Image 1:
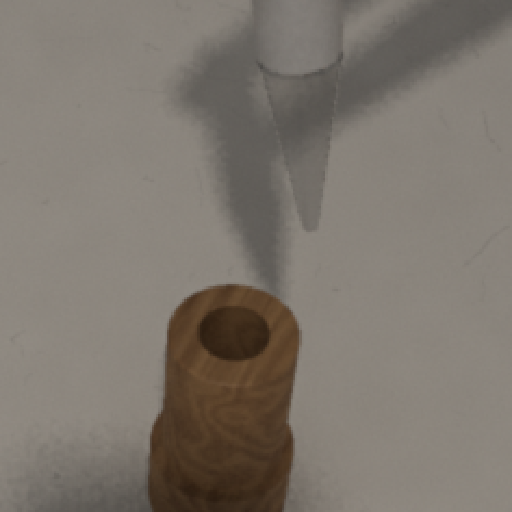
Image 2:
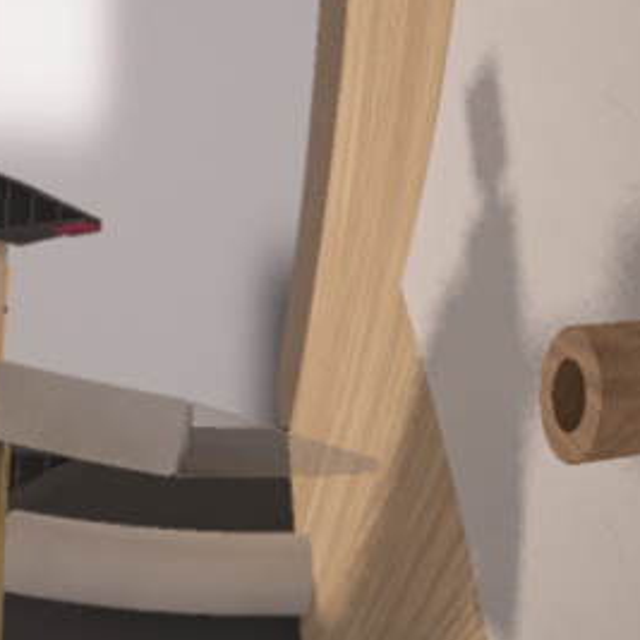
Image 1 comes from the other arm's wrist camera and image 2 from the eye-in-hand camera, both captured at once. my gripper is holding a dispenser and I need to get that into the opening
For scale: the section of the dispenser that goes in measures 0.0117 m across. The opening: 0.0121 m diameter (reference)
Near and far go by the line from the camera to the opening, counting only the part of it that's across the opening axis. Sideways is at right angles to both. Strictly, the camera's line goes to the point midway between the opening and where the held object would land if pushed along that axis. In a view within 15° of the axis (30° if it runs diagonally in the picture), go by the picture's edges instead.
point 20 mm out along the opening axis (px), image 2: (454, 404)
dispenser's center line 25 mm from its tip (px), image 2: (219, 444)
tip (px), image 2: (375, 465)
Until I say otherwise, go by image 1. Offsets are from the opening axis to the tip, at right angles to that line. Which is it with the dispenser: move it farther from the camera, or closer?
Move it farther from the camera, 3.4 mm.
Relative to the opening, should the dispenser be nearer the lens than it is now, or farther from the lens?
Farther
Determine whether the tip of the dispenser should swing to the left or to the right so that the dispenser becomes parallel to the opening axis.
left
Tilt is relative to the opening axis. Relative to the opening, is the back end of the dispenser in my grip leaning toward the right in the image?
No
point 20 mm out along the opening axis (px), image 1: (242, 252)
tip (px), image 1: (310, 226)
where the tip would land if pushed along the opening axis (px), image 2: (554, 452)
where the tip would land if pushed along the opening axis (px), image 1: (290, 355)
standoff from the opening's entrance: 31.0 mm
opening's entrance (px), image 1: (233, 333)
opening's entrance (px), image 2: (568, 395)
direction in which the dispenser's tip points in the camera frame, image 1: [0.18, 0.66, 0.73]
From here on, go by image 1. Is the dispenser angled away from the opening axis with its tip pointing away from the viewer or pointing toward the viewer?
toward
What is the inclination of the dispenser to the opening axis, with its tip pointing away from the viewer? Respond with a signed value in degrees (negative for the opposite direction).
-6
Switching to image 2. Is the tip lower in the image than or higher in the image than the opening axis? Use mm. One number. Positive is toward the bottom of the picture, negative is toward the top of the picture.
8.9
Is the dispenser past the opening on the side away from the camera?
Yes
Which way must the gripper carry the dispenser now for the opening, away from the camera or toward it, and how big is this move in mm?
Toward the camera, 5.2 mm.
